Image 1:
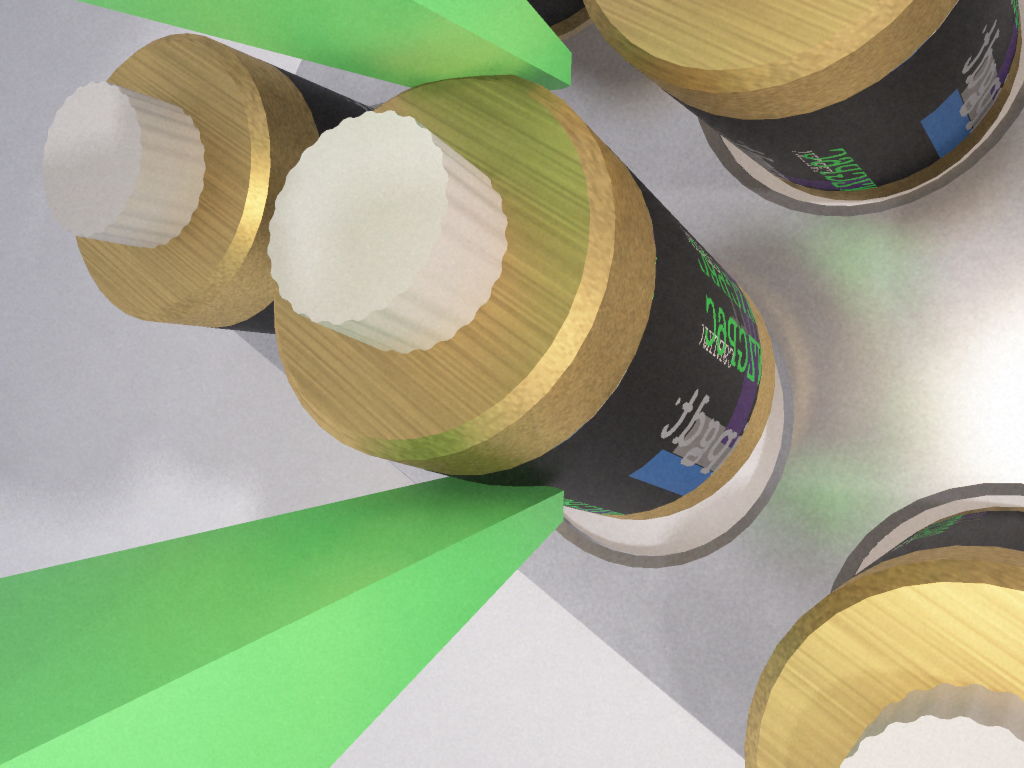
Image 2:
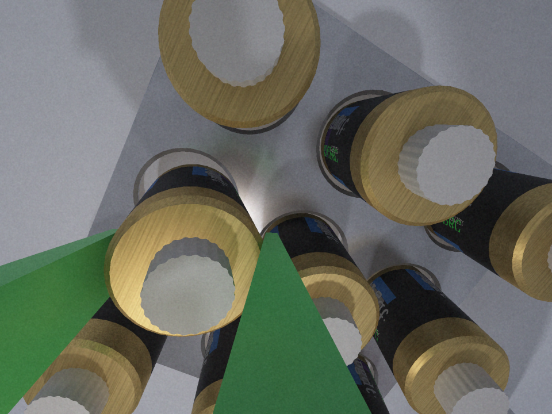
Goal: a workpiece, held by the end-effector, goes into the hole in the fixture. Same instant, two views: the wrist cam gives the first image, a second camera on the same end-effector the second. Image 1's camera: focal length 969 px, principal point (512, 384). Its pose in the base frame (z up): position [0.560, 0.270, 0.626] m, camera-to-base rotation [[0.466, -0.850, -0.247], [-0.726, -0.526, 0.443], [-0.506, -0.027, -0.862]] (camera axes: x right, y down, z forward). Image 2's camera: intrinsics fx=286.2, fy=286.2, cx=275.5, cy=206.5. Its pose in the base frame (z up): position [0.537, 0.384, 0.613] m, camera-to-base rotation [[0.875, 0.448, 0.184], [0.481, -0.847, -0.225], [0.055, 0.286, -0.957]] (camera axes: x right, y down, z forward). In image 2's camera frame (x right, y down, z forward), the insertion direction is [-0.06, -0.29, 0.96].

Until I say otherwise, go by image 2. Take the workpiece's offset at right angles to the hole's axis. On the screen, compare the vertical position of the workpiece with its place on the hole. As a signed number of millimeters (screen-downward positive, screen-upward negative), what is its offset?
+2.9 mm
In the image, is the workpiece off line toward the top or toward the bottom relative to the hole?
Toward the bottom
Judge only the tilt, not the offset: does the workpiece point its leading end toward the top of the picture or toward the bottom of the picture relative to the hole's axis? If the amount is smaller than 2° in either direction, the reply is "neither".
neither
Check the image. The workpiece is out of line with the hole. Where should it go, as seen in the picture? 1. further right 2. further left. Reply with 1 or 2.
2
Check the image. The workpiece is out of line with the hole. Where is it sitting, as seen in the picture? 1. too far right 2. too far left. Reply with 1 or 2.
1
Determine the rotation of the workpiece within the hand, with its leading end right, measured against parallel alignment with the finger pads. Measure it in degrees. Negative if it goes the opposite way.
-17
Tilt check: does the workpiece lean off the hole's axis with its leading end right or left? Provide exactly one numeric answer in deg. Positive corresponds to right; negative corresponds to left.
-11
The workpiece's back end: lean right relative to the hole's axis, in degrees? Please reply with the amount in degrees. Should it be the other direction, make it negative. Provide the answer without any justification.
11
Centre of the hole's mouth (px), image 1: (638, 412)
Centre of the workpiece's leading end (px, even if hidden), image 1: (642, 385)
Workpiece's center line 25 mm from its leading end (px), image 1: (582, 349)
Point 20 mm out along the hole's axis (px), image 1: (590, 412)
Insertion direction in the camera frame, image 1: [0.51, 0.03, 0.86]
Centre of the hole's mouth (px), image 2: (187, 200)
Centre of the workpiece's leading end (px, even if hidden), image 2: (194, 208)
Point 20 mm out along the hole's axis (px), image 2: (176, 212)
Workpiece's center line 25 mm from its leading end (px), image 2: (193, 224)
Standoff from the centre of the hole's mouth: 5.6 mm
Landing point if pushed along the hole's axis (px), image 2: (196, 205)
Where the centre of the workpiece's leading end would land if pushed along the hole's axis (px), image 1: (654, 386)
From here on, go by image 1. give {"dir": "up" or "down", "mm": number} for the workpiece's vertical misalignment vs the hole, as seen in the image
{"dir": "up", "mm": 4.9}
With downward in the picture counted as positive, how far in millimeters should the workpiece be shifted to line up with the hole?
+4.9 mm
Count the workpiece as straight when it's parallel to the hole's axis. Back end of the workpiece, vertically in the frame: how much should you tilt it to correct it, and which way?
11°, down
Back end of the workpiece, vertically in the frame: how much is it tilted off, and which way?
11°, up
